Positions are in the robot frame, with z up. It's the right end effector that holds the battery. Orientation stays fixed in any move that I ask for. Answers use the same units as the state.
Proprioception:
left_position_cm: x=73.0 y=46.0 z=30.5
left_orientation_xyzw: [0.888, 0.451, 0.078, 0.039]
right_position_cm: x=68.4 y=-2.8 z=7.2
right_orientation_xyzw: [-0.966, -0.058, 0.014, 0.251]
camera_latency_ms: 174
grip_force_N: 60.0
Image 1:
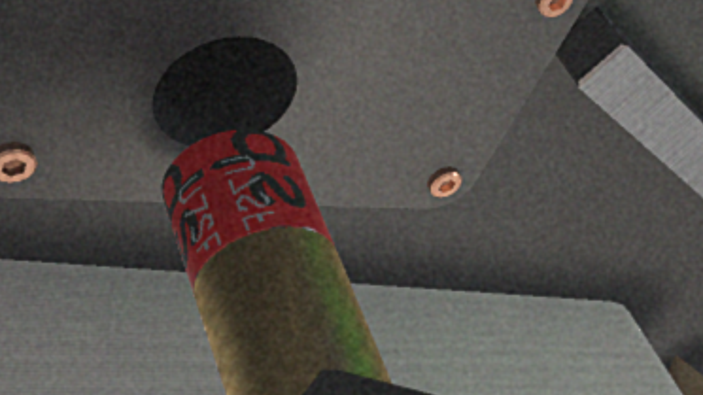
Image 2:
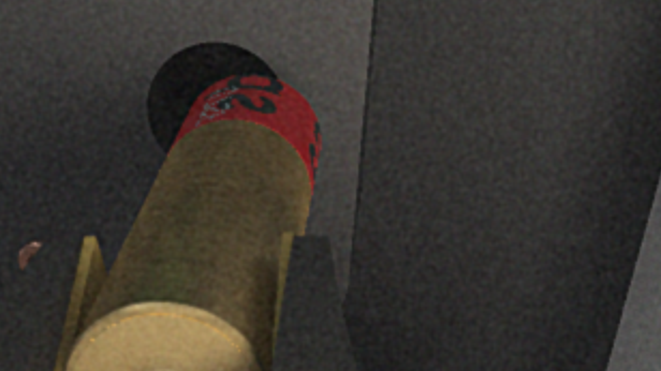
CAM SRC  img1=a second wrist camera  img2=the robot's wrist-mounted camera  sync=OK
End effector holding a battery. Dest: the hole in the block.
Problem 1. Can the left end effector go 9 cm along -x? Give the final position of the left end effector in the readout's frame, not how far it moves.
x=64.0 y=46.0 z=30.5
